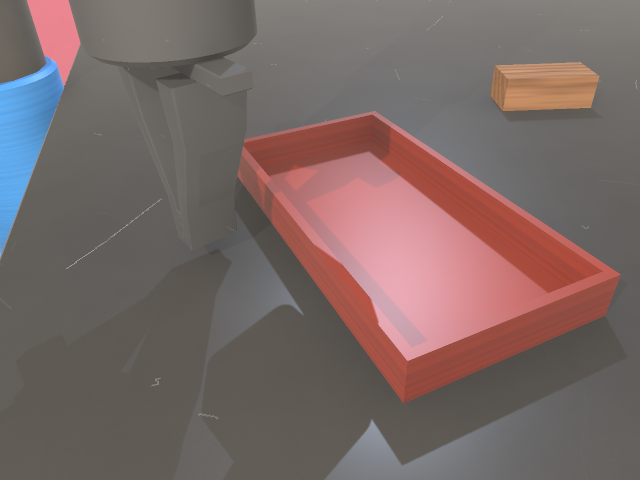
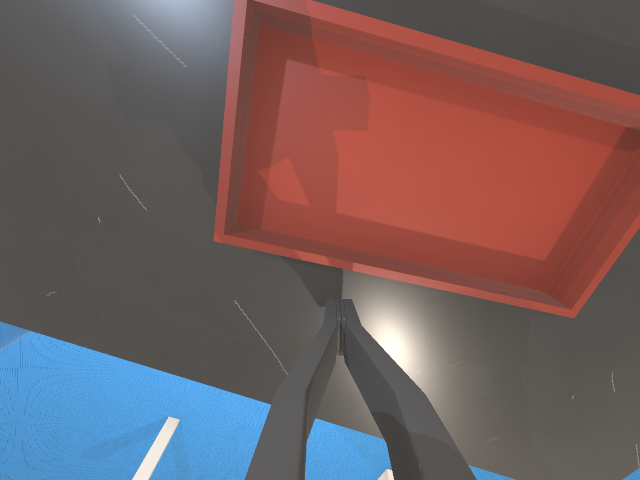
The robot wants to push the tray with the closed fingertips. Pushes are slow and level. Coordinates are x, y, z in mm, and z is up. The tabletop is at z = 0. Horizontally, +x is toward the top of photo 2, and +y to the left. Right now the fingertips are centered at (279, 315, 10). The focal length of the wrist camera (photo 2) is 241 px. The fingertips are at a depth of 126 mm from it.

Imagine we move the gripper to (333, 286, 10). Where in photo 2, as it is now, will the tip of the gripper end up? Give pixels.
(407, 215)

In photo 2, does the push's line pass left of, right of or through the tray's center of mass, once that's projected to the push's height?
Through it

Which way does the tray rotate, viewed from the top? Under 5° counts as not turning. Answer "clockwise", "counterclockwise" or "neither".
neither

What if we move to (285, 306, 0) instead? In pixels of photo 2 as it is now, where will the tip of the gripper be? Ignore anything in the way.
(354, 296)
